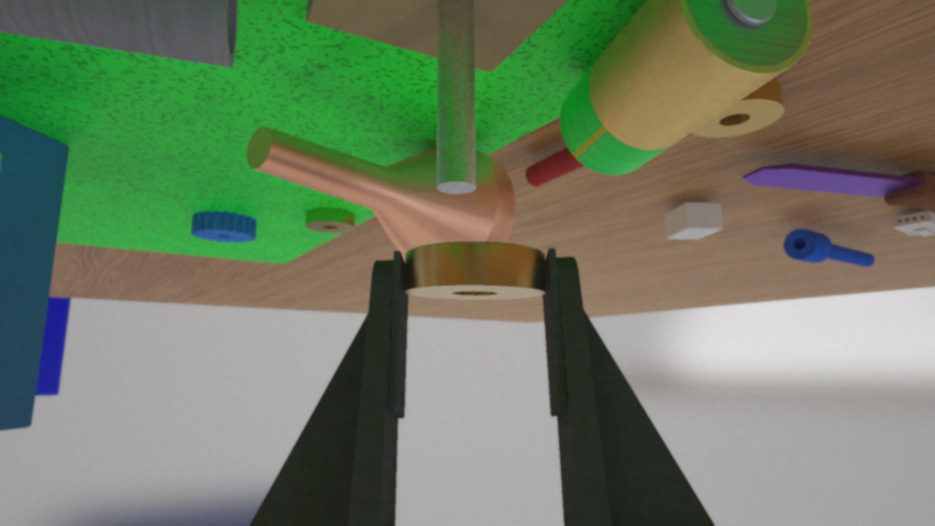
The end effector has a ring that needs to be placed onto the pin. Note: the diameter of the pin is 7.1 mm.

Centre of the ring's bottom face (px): (475, 254)
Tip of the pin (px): (456, 187)
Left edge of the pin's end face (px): (436, 188)
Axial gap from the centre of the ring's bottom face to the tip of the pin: 13 mm
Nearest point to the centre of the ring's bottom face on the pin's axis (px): (456, 257)
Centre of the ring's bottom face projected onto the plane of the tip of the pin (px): (474, 183)
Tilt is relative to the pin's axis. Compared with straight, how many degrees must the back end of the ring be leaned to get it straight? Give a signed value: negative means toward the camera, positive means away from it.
-2°
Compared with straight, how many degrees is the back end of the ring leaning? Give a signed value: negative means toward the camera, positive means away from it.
+2°
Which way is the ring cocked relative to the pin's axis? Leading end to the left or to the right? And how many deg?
Right, 1 degree
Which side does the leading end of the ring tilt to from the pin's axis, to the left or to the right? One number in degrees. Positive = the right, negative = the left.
+1
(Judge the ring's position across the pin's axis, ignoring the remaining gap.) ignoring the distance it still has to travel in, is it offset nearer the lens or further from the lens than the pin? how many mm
nearer the lens, 3 mm
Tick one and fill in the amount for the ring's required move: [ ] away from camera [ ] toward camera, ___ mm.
Away from camera, 3 mm
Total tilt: 2 degrees
